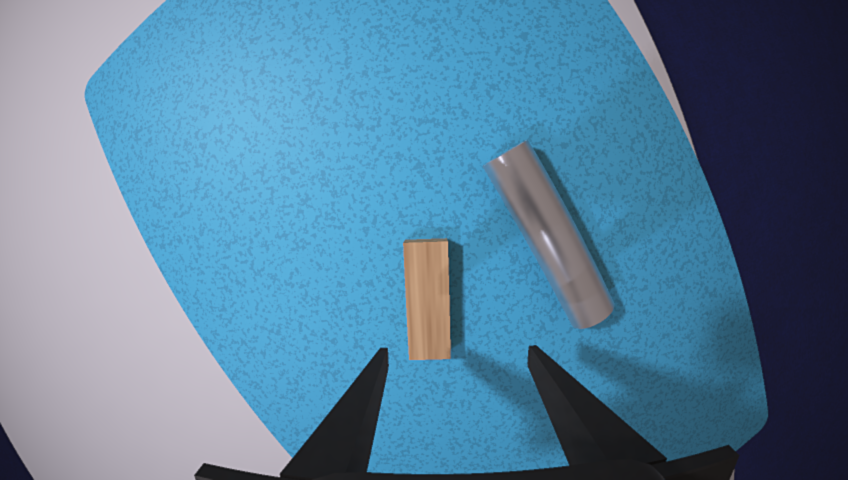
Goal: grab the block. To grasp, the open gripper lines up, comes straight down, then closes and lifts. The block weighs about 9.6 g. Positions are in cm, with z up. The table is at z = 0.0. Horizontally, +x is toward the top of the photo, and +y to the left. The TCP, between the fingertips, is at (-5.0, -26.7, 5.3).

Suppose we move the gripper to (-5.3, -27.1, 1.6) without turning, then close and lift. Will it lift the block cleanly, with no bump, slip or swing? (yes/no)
no

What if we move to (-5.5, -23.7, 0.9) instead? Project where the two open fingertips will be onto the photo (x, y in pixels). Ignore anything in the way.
(341, 329) and (452, 330)

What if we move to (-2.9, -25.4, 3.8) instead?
(361, 299) and (494, 298)

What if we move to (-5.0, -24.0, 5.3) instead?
(324, 354) and (463, 356)

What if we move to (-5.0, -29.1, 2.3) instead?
(444, 332) and (560, 328)
